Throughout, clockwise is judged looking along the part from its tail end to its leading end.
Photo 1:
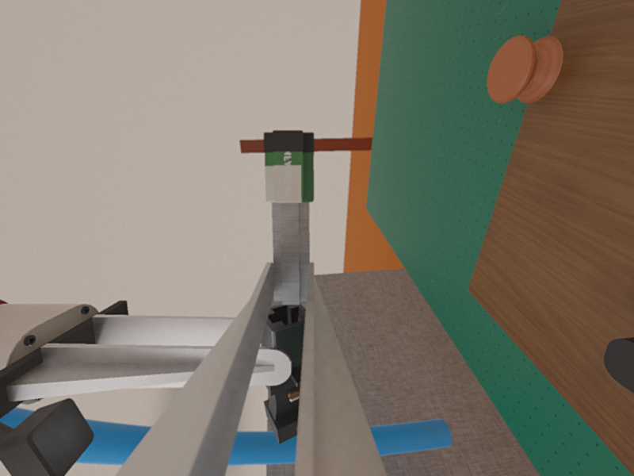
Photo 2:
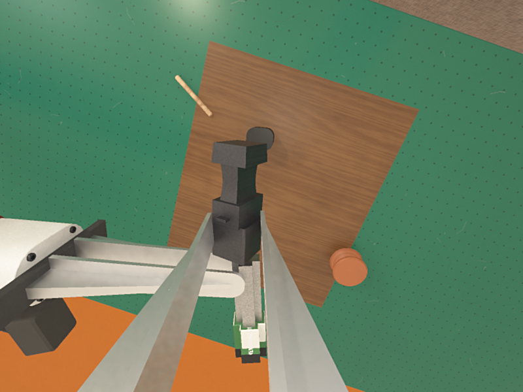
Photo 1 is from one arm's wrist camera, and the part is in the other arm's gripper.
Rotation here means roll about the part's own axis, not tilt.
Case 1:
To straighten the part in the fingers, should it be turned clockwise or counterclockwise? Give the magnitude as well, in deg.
Counterclockwise, 29°
